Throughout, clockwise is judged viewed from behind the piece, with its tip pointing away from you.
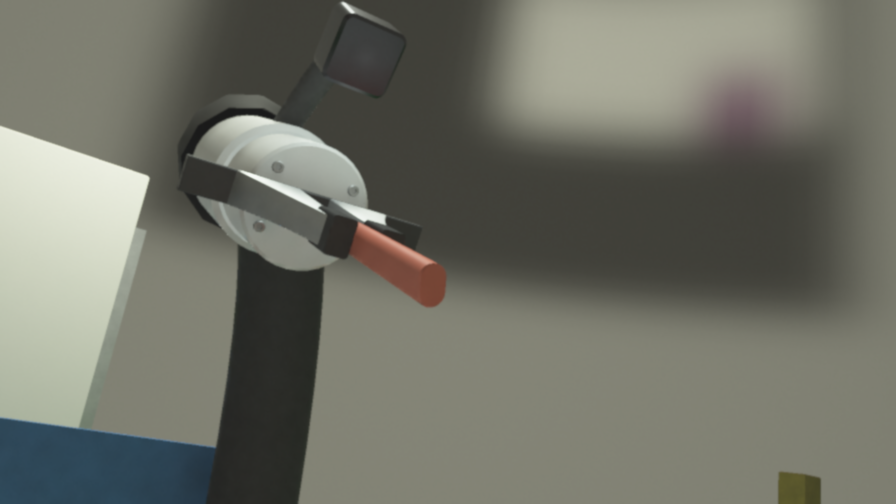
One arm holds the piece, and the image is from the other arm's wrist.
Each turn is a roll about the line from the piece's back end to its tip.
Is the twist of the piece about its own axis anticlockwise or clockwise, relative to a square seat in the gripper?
clockwise
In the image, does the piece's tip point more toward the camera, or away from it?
toward
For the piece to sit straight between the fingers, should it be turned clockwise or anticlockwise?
anticlockwise
